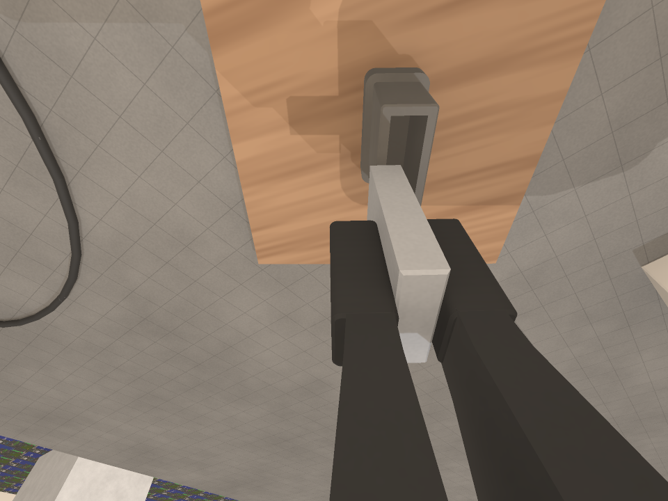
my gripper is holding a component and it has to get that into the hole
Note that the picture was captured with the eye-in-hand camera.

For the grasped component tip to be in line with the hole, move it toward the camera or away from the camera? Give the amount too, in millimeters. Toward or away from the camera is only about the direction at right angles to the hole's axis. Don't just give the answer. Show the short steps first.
Tip at (381, 205), hole at (403, 164)
Gap along the axis ≈ 0.9 mm
Pushed straight in, it lands at (381, 203)
Its miss has a component of 31.1 px away from the camera
Scale that way ≈ 3.56 px/mm
Offset = 31.1 / 3.56 = 8.7 mm
Answer: 8.7 mm toward
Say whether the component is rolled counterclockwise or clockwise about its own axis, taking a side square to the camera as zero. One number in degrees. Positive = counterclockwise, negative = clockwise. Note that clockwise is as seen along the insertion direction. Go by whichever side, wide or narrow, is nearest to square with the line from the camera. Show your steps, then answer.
Across its tip, its midline runs from (369, 205) to (393, 204)
Square to the camera, that would run from (369, 208) to (393, 201)
So it's rolled about 18° clockwise
Answer: -18
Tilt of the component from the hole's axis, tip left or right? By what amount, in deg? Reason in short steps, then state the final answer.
Tip at (381, 205)
30 mm back along its center line: (404, 285)
If it were straight, that would be at (398, 293)
The difference has a component of 8.0 px right
At about 5.58 px/mm, that's 8.0 / 5.58 = 1.4 mm
Its rear end leans asin(1.4 / 30) = 3° that way, so its tip points left
Answer: 3° left
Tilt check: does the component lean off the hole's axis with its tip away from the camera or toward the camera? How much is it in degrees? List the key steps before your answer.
If it were straight, the component would be seen about 33° from end-on
It's seen about 30° from end-on
Its rear end leans 33 - 30 = 3° toward the camera, so its tip points away from the camera
Answer: 3° away
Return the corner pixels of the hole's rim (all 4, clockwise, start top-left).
(390, 115), (428, 115), (413, 204), (382, 204)
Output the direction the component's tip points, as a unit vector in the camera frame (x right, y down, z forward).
[-0.02, -0.59, 0.80]
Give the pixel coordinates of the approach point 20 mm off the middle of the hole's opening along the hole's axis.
(419, 211)
